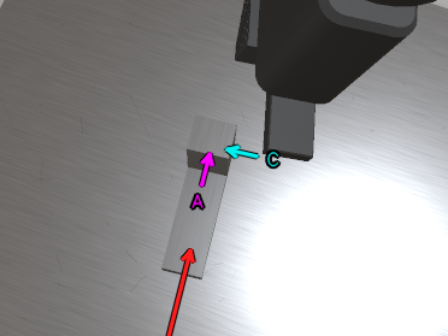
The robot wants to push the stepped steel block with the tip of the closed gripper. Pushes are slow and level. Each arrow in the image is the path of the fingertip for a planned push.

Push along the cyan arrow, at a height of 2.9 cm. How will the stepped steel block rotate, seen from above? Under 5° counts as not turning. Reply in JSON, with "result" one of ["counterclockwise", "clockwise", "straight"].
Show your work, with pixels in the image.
The push goes from [256, 156] to [227, 149].
In the image, it goes mostly left.
The center of mass is at [205, 176]. Projected to the push's height, it's at [205, 171].
The push's line passes above the center of mass.
Pushing left, above the center of mass, turns it counterclockwise.
Answer: {"result": "counterclockwise"}
